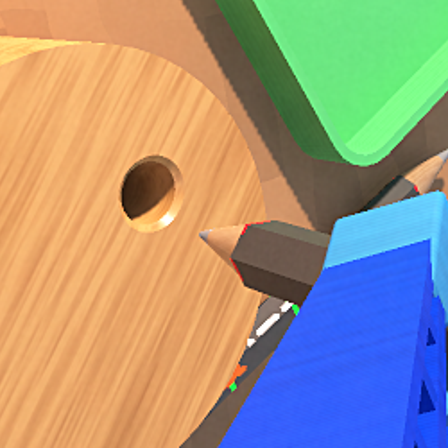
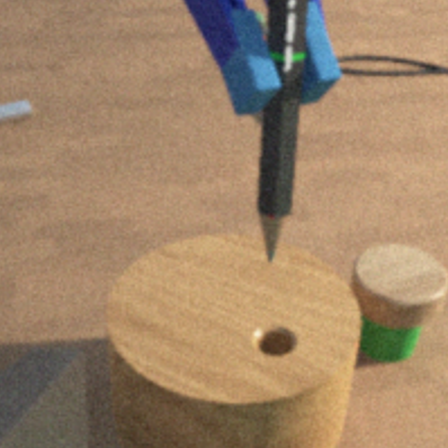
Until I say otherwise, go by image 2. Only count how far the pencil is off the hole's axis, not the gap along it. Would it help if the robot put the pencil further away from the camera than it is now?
No
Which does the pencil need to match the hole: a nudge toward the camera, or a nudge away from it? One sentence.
It needs a nudge toward the camera.
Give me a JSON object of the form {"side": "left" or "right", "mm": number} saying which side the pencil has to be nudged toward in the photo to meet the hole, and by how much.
{"side": "right", "mm": 3.4}
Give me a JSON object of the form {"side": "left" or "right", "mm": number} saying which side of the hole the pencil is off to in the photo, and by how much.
{"side": "left", "mm": 3.4}
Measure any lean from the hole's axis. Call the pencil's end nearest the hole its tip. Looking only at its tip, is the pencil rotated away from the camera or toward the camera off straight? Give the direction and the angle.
Toward the camera, 4°
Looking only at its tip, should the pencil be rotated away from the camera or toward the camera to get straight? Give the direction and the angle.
Away from the camera, 4°
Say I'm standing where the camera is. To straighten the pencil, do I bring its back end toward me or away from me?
Toward
